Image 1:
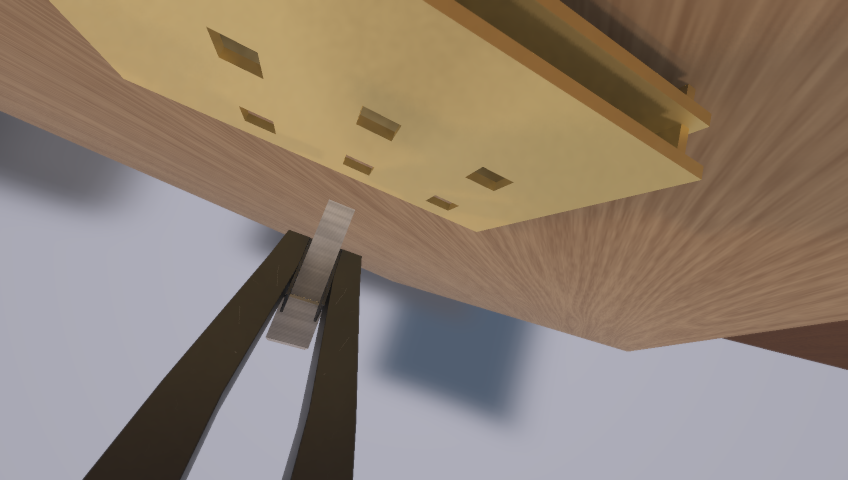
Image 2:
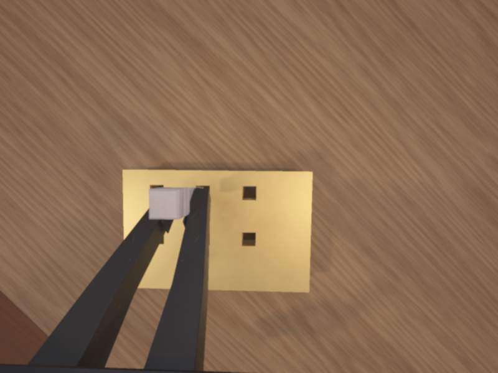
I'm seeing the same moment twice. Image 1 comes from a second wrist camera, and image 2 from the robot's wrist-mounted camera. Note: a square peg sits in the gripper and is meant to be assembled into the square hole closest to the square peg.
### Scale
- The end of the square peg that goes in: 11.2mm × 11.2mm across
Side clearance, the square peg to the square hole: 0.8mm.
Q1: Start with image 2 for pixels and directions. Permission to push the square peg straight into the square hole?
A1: Yes. It's lined up and straight, so slide it straight in.
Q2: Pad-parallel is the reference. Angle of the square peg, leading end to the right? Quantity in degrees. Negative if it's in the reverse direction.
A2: -0.1
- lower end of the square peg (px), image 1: (340, 207)
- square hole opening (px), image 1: (358, 165)
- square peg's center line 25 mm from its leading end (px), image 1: (319, 261)
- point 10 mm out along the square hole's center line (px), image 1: (350, 185)
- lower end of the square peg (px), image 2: (196, 194)
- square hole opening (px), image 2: (202, 192)
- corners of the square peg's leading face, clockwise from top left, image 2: (189, 187), (203, 187), (203, 201), (189, 201)
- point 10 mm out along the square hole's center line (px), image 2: (199, 193)
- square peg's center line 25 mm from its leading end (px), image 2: (185, 197)
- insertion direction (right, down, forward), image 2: [0.02, -0.05, 1.00]
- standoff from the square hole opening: 20.3 mm
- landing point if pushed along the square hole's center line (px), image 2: (203, 192)
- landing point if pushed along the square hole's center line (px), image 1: (357, 165)
